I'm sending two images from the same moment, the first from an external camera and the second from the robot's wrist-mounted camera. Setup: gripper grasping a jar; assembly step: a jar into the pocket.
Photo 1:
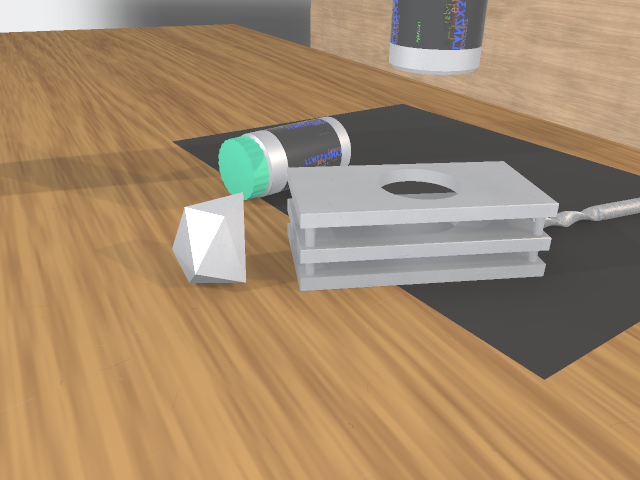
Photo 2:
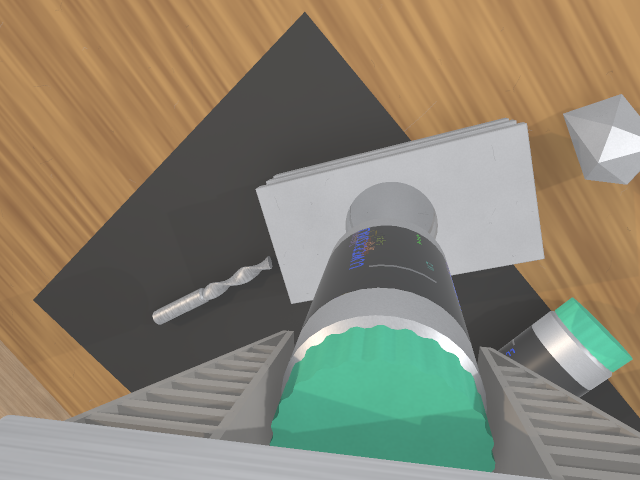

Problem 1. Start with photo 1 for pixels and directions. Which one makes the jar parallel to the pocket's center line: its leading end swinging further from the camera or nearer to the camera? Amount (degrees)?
0°
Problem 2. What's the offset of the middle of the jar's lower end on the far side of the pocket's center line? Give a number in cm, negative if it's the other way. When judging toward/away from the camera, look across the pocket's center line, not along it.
0.0
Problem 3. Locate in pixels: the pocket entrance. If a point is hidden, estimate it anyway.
(419, 183)
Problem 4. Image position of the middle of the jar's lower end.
(433, 67)
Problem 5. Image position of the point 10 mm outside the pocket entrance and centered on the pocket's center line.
(421, 165)
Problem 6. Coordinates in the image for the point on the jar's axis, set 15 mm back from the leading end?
(436, 35)
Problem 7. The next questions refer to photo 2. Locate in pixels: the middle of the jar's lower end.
(386, 273)
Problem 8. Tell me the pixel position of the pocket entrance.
(390, 227)
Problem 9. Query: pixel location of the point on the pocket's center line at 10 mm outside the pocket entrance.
(390, 232)
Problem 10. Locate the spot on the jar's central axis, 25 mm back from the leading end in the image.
(385, 303)
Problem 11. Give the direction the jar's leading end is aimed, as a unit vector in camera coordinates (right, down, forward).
[0.14, -0.32, 0.94]
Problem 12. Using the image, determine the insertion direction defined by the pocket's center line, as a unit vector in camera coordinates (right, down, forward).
[0.15, -0.32, 0.94]
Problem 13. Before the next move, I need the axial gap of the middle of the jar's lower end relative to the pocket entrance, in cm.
6.2 cm
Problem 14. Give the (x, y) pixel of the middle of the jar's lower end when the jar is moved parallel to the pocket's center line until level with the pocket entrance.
(389, 225)
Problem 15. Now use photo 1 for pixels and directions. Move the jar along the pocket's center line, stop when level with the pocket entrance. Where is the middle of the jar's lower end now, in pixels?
(421, 183)
